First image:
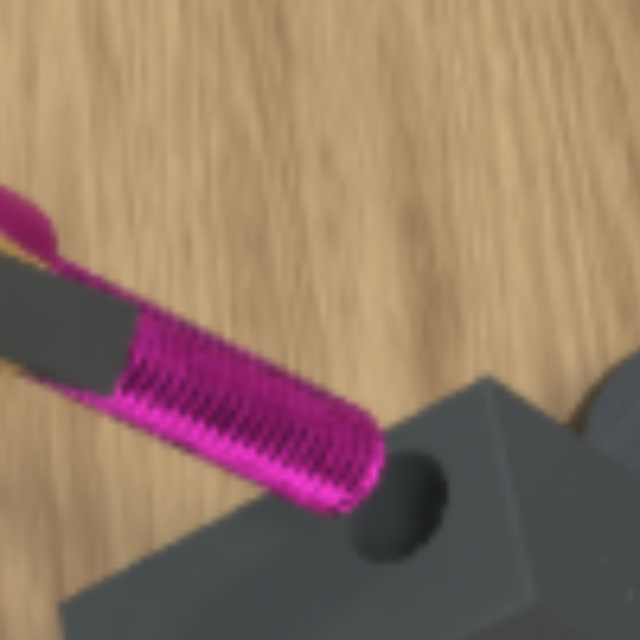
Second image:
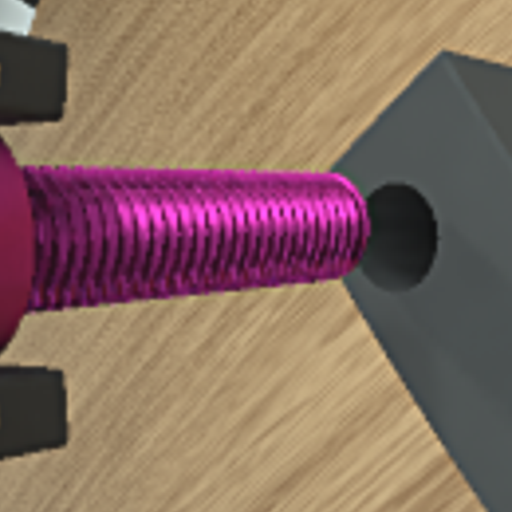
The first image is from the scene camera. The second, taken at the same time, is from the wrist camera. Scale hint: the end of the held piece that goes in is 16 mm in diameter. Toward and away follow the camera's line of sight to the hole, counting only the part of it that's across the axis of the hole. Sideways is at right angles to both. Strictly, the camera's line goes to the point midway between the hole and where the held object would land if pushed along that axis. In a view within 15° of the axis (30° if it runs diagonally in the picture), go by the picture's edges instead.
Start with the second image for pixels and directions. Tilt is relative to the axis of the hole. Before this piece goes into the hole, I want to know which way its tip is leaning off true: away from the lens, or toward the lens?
Away from the lens
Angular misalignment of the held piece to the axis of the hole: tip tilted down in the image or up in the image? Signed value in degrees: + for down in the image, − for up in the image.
-2
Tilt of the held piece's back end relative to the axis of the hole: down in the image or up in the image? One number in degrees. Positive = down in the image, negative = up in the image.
2
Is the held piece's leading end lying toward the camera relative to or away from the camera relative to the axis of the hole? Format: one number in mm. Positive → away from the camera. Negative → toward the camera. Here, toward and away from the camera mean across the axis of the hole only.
1.0
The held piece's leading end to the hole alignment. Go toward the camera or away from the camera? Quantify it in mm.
1.0 mm toward
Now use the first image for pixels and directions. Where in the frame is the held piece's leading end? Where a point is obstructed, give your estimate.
(342, 462)
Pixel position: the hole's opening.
(397, 506)
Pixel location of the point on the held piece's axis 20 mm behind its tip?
(246, 415)
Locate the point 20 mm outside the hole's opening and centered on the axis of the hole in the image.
(311, 453)
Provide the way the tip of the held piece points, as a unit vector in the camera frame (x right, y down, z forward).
[0.56, 0.28, 0.78]
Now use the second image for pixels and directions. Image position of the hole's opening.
(394, 237)
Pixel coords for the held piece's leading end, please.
(329, 226)
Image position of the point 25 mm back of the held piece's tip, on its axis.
(221, 231)
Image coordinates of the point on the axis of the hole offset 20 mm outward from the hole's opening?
(313, 237)
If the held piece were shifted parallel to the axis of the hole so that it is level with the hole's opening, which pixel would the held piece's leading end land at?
(390, 228)
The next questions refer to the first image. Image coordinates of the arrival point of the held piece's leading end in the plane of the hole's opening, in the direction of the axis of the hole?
(407, 502)
